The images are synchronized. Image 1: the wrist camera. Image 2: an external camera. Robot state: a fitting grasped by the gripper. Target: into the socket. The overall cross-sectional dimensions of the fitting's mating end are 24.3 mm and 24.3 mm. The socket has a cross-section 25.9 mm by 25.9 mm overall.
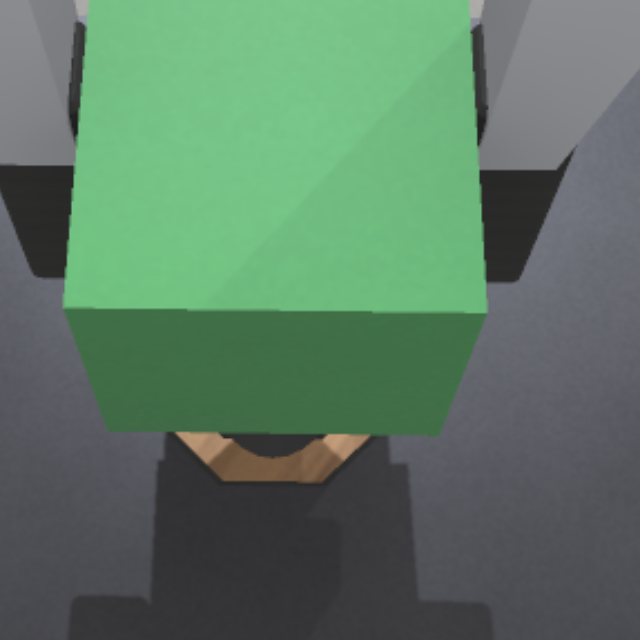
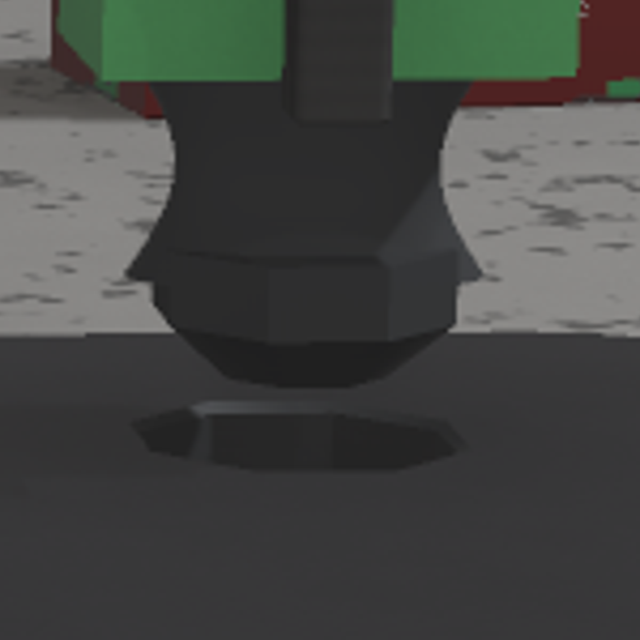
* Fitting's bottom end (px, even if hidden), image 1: [274, 347]
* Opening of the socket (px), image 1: [273, 367]
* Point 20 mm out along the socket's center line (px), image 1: [274, 288]
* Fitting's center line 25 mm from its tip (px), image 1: [275, 235]
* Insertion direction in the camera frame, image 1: [0.01, 0.37, 0.93]
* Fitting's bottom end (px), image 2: [300, 371]
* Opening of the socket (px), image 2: [298, 435]
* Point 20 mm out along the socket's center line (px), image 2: [305, 209]
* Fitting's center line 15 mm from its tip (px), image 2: [305, 201]
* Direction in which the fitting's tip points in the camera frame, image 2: [0.02, 0.98, 0.20]
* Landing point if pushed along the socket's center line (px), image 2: [298, 435]
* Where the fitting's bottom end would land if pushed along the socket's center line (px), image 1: [273, 367]
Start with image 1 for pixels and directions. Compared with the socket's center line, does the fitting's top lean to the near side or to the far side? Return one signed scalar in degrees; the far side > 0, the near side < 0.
0
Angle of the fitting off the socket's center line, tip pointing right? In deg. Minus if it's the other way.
0
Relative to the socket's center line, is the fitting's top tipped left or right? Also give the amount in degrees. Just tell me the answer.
0°
